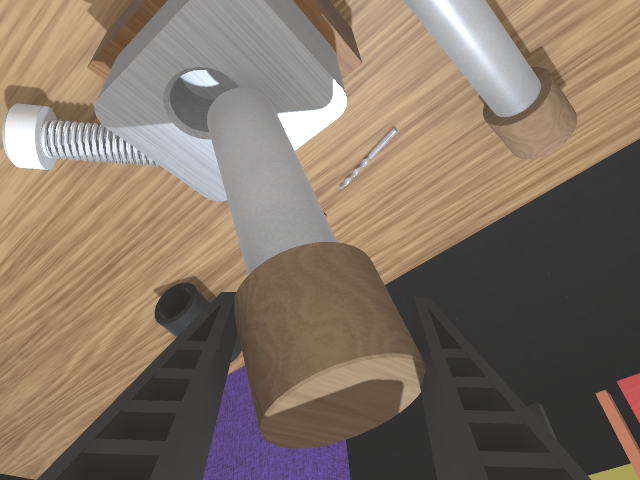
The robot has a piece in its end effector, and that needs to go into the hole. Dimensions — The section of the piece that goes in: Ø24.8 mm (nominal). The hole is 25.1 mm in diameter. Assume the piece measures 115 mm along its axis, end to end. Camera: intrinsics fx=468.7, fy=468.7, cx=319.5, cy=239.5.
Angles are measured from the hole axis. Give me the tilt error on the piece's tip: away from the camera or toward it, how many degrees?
Away from the camera, 3.3°
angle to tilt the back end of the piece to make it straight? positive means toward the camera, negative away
-3.3°
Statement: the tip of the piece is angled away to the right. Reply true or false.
false
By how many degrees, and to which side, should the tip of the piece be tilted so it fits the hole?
12.3° to the right
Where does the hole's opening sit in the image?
[205, 105]
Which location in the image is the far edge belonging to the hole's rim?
[202, 134]
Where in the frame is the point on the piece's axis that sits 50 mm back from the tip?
[272, 204]
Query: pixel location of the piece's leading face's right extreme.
[268, 118]
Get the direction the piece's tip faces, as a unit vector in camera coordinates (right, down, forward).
[-0.30, -0.69, 0.66]
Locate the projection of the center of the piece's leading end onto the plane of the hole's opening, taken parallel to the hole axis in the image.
[240, 113]
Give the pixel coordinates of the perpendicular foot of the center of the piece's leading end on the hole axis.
[204, 109]
